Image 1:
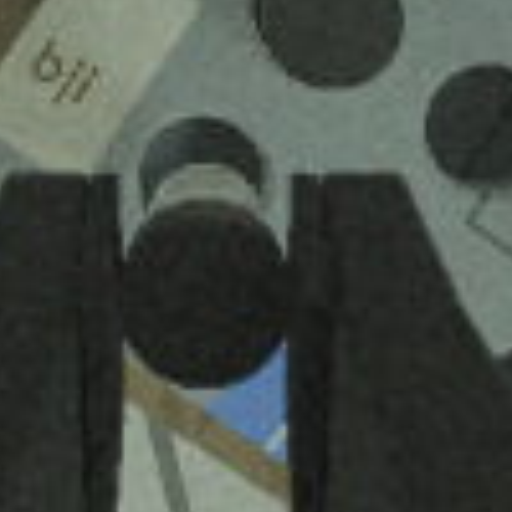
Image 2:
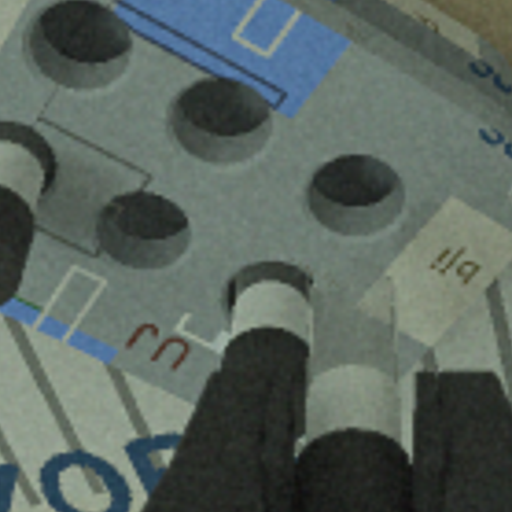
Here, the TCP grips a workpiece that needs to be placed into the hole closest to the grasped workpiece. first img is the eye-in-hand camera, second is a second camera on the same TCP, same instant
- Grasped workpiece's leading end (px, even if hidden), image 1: (204, 217)
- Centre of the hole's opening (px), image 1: (201, 181)
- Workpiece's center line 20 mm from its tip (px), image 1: (204, 254)
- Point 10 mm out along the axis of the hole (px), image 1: (201, 194)
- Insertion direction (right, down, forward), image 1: [0.00, -0.19, 0.98]
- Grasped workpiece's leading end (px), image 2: (353, 289)
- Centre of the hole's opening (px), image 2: (356, 200)
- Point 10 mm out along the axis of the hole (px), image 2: (356, 244)
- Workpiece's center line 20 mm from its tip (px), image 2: (353, 401)
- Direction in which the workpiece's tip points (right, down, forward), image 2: [0.00, -0.70, 0.71]
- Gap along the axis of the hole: 20.1 mm
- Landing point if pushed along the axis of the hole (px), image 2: (353, 195)
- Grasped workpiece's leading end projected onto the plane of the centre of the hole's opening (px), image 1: (204, 188)
